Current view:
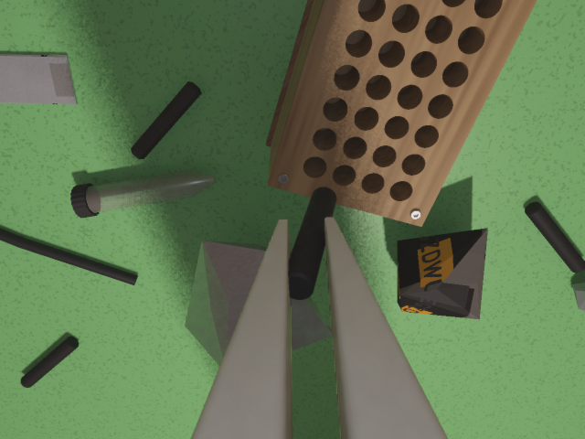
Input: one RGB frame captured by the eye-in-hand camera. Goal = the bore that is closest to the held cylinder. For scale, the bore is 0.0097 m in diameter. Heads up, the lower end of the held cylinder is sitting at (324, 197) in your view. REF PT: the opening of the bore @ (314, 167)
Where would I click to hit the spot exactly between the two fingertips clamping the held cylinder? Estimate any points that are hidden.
(307, 237)
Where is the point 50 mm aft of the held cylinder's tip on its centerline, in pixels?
(299, 277)
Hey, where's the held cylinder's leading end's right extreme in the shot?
(334, 197)
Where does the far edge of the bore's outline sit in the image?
(316, 177)
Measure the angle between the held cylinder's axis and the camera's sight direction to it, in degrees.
28 degrees
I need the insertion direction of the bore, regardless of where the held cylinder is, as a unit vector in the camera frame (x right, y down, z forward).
[0.00, -0.51, 0.86]
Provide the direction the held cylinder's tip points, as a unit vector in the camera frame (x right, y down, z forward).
[0.19, -0.48, 0.86]
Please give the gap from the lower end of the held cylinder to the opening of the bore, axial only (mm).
29.0 mm
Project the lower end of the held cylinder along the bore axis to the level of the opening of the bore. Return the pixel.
(320, 163)
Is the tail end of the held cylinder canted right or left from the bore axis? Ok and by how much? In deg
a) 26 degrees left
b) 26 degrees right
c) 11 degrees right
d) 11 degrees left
d
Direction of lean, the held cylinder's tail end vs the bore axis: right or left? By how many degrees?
Left, 11 degrees
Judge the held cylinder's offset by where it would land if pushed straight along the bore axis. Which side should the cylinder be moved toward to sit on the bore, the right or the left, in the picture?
left
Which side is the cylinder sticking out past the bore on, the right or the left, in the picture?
right
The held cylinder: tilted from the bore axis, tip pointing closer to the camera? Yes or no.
No
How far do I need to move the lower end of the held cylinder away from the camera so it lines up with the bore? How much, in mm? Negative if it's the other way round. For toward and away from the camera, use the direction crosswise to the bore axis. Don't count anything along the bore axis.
+1.4
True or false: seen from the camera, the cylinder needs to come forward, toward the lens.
False
